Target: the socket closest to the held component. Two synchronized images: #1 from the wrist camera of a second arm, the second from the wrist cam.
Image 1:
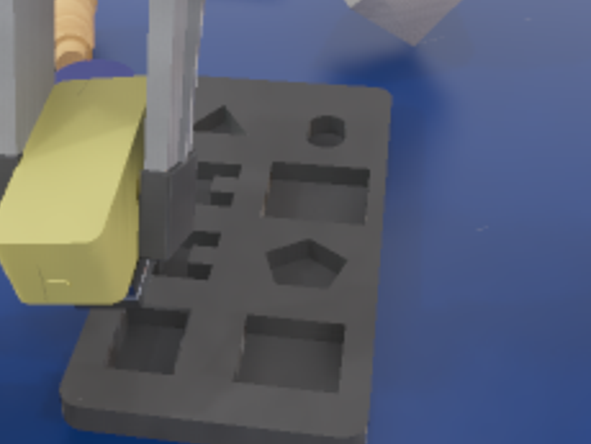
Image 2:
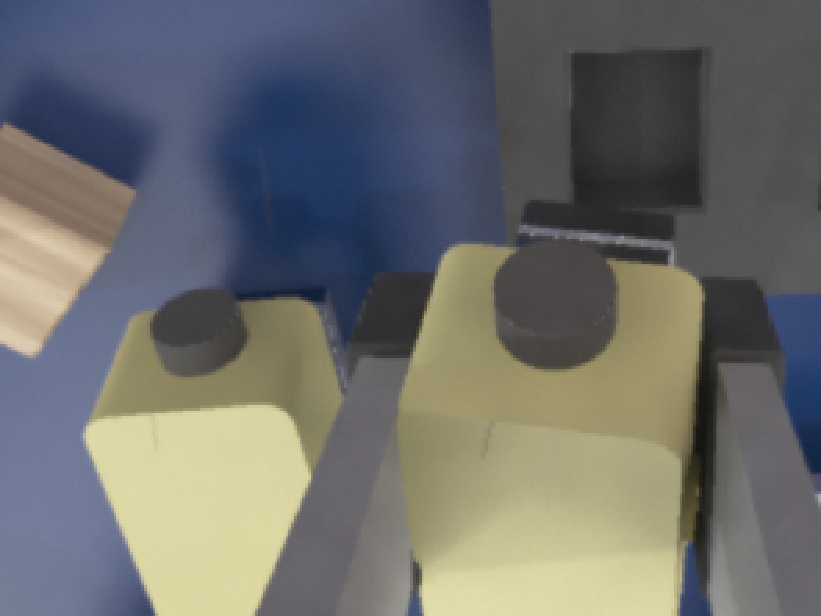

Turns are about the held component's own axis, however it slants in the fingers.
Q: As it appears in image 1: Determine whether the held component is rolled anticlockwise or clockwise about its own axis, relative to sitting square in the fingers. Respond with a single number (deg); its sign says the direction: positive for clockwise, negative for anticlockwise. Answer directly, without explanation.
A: -2

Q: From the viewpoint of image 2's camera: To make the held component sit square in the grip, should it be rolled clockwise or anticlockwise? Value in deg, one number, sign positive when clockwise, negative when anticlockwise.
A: 2
